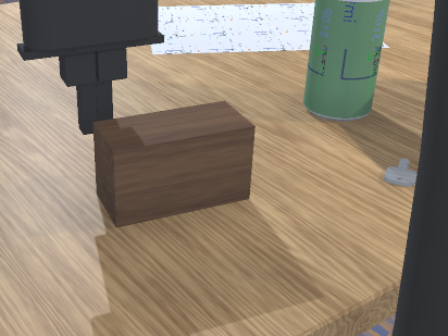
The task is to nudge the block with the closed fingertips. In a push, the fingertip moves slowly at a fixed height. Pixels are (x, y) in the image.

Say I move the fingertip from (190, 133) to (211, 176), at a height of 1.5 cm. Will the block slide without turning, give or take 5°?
No
